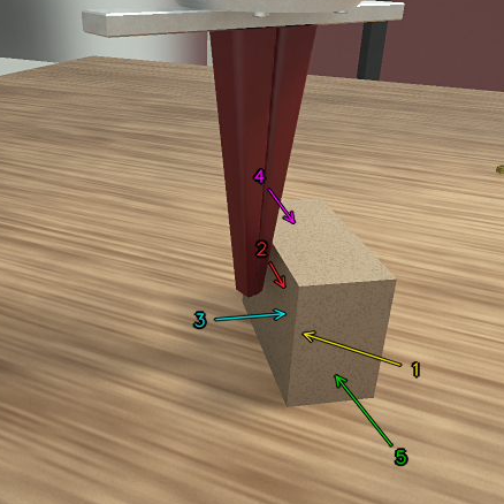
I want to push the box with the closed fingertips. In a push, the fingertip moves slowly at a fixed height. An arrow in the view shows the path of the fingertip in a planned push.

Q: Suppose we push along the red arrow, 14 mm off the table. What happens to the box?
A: It slides along with almost no turn.
